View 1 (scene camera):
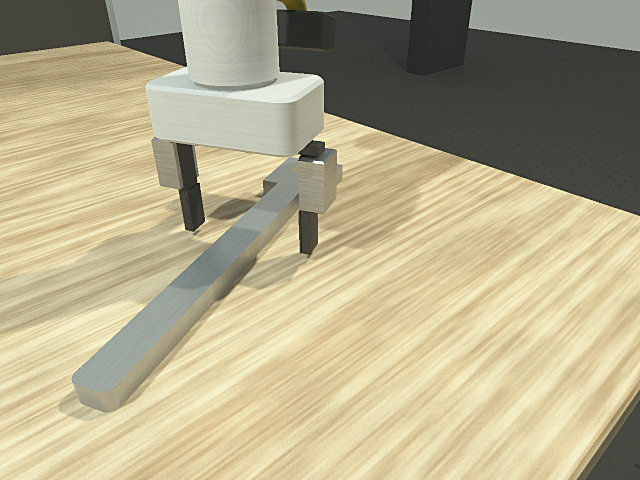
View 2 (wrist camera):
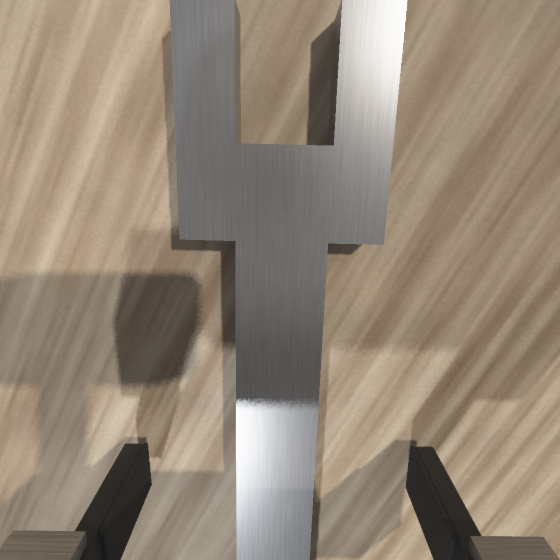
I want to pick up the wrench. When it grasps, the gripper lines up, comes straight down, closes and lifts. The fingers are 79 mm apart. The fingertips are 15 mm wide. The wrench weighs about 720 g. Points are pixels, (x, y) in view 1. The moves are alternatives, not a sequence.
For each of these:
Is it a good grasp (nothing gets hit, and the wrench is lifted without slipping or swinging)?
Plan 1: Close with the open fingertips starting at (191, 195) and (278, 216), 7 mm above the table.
No.
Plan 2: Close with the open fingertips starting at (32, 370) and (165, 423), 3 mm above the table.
No.
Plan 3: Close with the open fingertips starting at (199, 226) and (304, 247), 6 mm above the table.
Yes.
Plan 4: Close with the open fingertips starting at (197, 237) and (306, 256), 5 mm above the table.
Yes.
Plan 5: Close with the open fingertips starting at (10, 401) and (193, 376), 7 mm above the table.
No.
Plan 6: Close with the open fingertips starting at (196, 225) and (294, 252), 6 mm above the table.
Yes.
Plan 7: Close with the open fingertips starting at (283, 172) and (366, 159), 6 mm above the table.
No.
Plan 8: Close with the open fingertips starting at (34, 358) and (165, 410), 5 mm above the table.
No.
